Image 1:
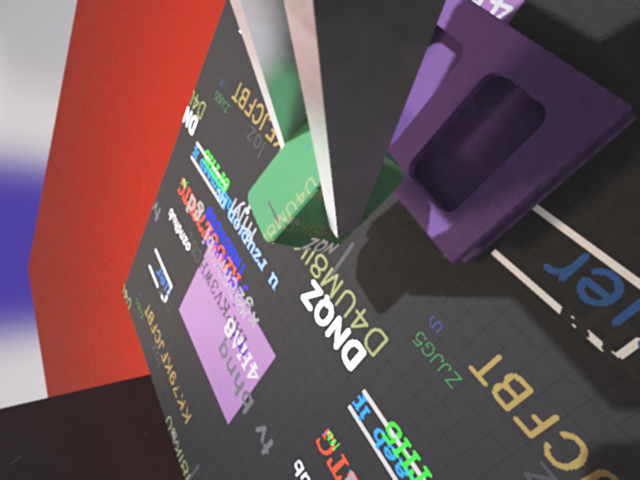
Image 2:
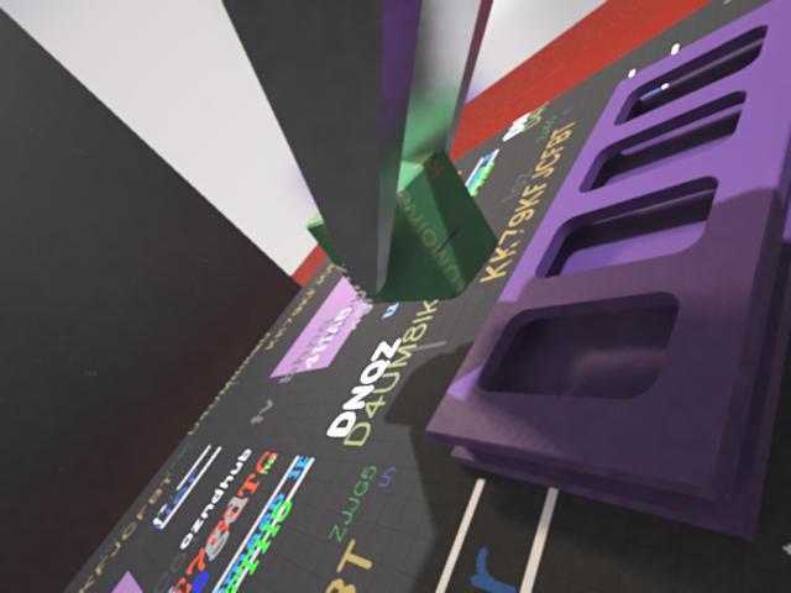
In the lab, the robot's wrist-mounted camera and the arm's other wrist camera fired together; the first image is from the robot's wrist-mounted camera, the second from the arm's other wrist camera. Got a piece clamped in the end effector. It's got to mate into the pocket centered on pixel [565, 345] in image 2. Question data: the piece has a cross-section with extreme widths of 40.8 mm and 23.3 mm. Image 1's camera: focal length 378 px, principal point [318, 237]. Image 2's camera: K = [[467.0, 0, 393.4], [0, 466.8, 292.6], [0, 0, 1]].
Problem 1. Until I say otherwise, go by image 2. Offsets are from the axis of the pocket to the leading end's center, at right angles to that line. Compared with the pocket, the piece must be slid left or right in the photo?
Right
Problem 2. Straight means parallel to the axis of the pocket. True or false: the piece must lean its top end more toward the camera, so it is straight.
False
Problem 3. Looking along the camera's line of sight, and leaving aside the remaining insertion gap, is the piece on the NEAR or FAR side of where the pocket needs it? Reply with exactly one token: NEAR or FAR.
FAR
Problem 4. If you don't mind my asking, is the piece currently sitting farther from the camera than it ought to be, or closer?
farther
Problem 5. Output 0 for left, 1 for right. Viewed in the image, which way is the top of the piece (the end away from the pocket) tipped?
1
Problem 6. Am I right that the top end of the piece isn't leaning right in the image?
No
